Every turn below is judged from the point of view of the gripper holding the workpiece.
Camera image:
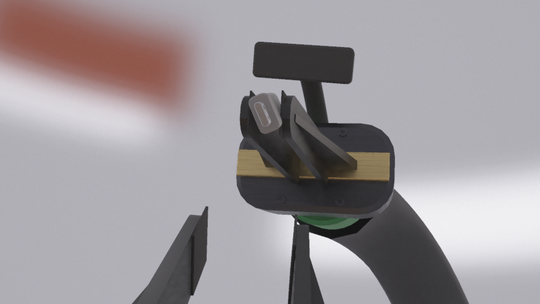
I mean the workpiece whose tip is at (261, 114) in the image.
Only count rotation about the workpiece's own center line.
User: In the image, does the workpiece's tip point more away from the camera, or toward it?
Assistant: Toward
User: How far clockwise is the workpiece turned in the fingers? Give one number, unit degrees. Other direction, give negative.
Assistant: 23.1
